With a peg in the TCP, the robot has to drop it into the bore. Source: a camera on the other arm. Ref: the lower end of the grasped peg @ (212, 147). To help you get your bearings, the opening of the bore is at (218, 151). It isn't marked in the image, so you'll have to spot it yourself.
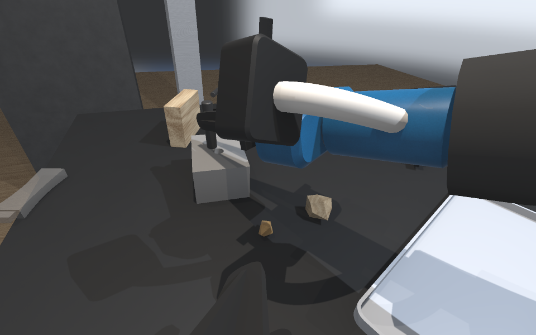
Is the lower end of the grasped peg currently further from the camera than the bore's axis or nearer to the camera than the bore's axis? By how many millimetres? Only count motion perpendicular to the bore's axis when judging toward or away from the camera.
Can't tell exactly from this view: somewhere between 6 mm further and 16 mm further. A closer look or another angle would help.

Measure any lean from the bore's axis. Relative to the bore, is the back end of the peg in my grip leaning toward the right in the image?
No

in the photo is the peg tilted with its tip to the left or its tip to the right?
right

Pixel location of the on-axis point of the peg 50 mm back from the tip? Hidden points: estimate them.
(207, 104)

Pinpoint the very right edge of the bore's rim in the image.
(223, 150)

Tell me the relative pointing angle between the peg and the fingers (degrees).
77°

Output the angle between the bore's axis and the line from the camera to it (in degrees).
60°

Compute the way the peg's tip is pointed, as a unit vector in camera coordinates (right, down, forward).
[-0.01, 0.84, 0.54]

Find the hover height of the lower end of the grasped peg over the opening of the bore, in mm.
0 mm

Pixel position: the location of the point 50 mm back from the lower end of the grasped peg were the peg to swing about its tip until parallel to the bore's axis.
(208, 104)

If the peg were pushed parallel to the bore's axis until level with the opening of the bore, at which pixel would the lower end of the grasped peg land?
(212, 147)
